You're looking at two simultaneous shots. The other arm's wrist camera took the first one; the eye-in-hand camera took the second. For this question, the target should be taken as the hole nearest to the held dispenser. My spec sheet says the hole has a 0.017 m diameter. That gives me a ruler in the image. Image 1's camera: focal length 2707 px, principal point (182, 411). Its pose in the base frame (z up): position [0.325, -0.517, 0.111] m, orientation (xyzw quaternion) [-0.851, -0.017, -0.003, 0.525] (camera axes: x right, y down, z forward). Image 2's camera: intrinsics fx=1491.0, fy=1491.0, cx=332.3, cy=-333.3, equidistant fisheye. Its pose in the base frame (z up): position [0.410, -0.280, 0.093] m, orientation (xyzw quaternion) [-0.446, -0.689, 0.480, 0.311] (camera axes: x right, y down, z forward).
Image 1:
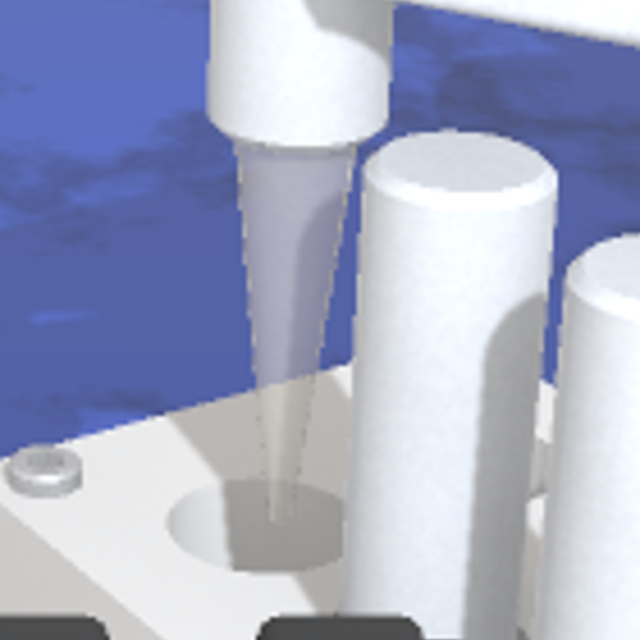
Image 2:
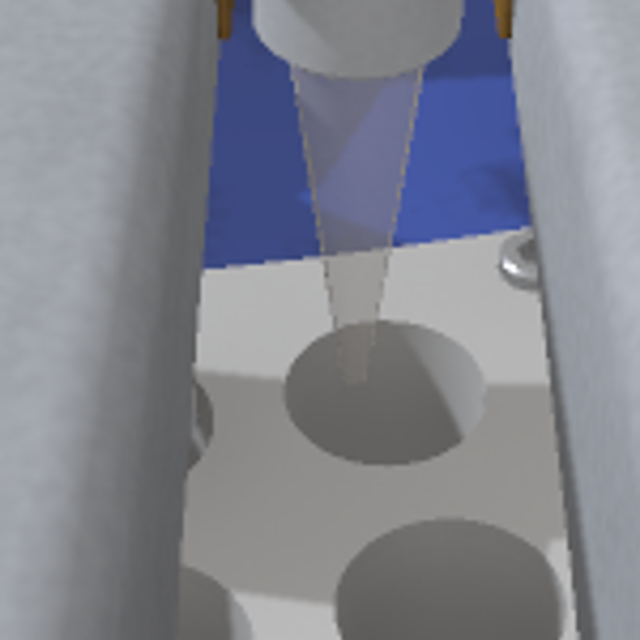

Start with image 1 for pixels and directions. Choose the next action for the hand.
It's lined up and straight, so slide it straight in.
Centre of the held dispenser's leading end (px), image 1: (278, 517)
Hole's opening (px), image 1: (264, 524)
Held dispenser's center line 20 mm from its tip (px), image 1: (288, 305)
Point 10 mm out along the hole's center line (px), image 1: (268, 421)
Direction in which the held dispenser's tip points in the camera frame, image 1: [-0.02, 0.89, 0.45]
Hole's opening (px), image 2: (385, 390)
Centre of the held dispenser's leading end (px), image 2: (353, 375)
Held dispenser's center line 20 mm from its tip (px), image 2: (356, 198)
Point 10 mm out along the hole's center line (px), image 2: (388, 308)
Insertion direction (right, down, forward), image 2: [0.00, 0.94, 0.35]
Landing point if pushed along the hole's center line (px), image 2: (353, 391)
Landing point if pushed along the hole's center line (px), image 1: (277, 538)
